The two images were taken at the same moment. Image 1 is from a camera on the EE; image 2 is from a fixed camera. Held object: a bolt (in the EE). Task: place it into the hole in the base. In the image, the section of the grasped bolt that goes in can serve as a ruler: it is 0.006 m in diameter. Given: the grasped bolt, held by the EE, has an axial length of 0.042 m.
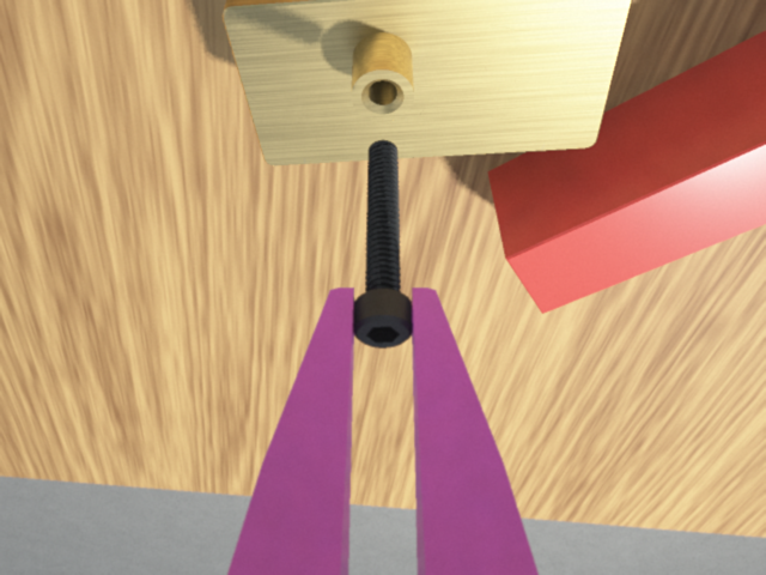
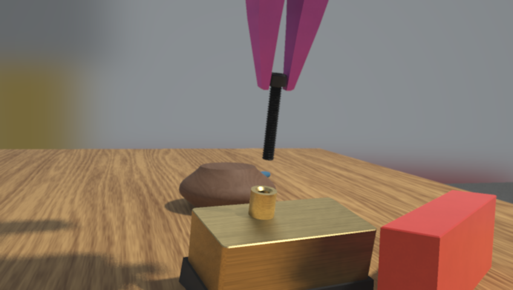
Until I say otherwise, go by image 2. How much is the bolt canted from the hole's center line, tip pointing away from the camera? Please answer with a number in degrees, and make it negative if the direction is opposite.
0
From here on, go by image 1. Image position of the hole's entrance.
(382, 97)
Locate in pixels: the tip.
(383, 150)
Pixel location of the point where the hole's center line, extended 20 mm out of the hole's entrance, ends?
(383, 163)
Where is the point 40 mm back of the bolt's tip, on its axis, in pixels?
(383, 323)
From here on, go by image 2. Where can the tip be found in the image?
(267, 158)
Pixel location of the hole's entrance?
(264, 190)
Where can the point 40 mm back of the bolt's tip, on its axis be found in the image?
(277, 78)
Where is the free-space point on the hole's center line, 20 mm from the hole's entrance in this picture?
(268, 152)
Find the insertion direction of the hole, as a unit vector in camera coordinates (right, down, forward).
[-0.11, 0.96, 0.27]
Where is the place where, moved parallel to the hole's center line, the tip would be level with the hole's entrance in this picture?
(264, 190)
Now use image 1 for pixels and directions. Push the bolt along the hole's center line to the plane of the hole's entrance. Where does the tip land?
(382, 97)
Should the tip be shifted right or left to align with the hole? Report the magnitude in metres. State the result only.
0.000 m
